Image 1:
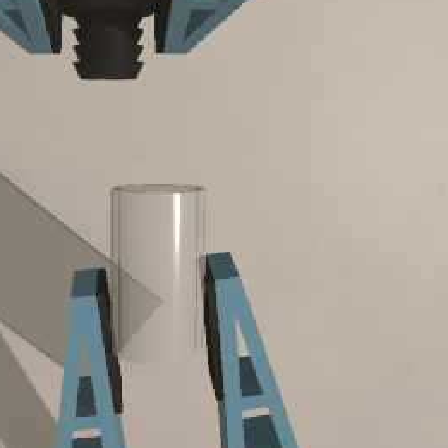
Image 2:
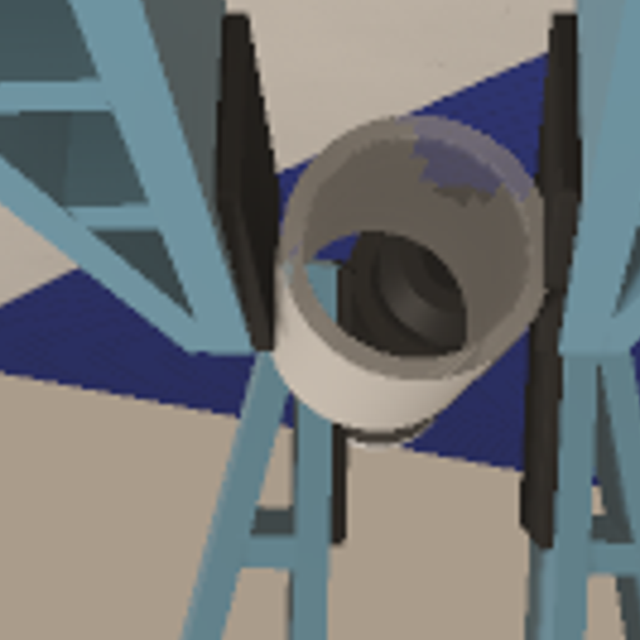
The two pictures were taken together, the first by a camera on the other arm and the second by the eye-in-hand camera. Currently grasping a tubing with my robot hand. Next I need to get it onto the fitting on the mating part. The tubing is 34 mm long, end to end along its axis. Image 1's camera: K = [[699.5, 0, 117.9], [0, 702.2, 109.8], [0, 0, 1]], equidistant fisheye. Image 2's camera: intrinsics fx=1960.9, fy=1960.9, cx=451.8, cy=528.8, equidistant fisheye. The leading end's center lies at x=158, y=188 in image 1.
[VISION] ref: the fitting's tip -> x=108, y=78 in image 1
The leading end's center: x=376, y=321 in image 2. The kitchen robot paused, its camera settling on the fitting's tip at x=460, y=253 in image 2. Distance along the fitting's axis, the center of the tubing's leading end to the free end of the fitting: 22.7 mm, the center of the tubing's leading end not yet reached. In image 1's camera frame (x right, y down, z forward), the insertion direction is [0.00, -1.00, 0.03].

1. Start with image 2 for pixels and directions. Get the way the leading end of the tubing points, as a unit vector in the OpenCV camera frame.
[-0.12, 0.05, 0.99]

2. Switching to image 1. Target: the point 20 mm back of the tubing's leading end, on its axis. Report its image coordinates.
x=157, y=285

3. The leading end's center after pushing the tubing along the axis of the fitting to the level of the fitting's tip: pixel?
x=158, y=74

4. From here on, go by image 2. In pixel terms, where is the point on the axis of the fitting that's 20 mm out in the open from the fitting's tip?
x=489, y=211

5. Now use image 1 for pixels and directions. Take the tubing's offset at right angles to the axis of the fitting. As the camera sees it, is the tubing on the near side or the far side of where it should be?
the near side

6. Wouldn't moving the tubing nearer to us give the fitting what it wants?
No

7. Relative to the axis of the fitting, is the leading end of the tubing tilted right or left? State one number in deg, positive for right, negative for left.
0.0

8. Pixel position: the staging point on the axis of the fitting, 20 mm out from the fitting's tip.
x=108, y=171

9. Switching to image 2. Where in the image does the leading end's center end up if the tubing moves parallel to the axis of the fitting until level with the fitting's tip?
x=356, y=358

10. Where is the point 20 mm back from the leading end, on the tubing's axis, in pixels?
x=398, y=280

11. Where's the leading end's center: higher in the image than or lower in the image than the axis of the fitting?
Lower
